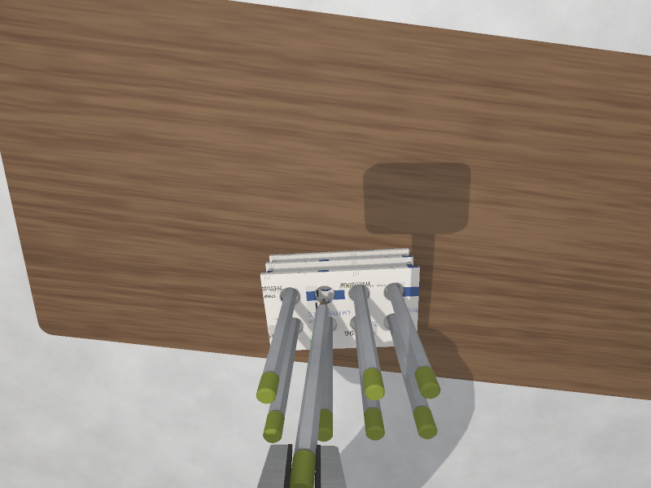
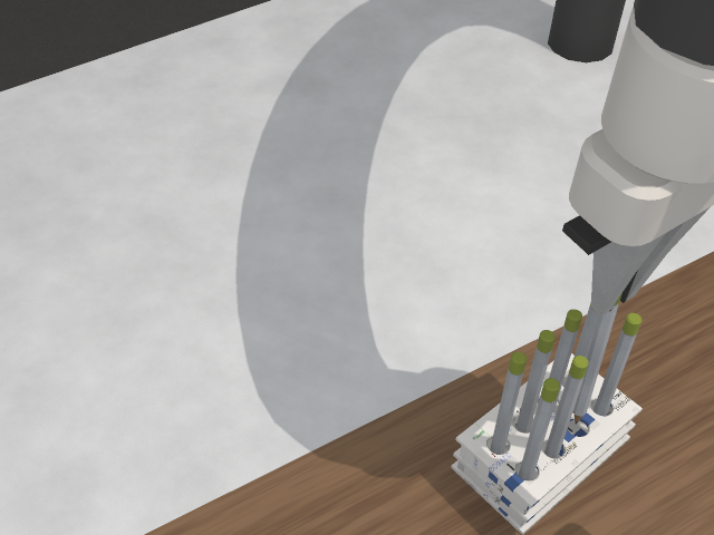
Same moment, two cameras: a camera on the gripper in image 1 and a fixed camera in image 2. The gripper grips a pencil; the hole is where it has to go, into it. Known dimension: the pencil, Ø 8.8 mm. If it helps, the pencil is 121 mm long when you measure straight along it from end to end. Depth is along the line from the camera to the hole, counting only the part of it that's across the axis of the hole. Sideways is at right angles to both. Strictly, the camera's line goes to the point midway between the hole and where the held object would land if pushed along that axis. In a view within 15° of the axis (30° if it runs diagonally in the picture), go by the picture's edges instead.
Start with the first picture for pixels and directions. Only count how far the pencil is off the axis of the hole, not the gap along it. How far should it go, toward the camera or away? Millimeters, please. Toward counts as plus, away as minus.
+2.5 mm
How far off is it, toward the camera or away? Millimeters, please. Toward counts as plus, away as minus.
-2.5 mm
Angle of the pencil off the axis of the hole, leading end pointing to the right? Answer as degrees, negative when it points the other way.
2
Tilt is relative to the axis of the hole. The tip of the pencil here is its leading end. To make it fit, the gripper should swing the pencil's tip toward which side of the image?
Left
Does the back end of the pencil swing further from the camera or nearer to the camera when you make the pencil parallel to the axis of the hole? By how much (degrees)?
3° nearer
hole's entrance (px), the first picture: (324, 295)
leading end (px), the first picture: (323, 298)
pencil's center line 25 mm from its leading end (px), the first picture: (321, 321)
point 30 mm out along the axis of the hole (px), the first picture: (323, 320)
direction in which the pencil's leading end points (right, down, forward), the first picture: [0.06, -0.40, 0.92]
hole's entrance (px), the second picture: (578, 426)
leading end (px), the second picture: (575, 423)
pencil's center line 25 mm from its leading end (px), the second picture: (583, 398)
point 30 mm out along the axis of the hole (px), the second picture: (587, 399)
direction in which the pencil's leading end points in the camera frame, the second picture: [-0.01, 0.73, 0.68]
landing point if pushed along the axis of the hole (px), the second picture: (575, 423)
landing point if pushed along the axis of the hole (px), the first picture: (323, 298)
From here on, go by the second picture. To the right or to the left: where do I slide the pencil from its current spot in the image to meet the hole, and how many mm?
To the right, 1.9 mm
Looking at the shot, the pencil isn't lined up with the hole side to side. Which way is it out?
Left
